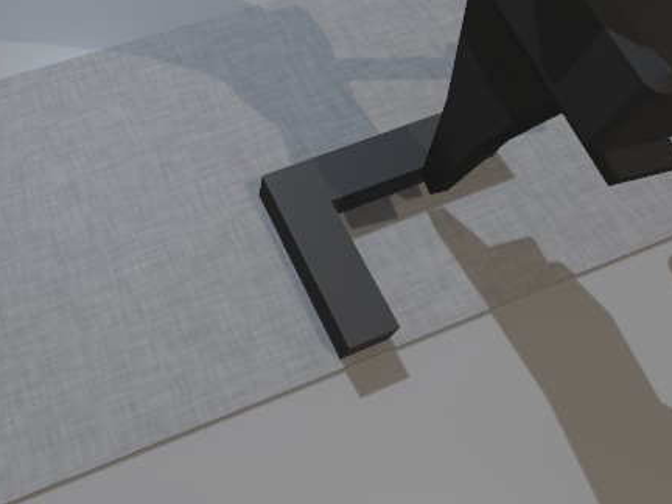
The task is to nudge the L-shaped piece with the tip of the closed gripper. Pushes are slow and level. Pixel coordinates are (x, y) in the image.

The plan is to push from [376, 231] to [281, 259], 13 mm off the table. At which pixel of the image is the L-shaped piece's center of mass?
[367, 202]

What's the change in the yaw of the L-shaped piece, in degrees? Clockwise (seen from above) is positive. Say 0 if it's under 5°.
11
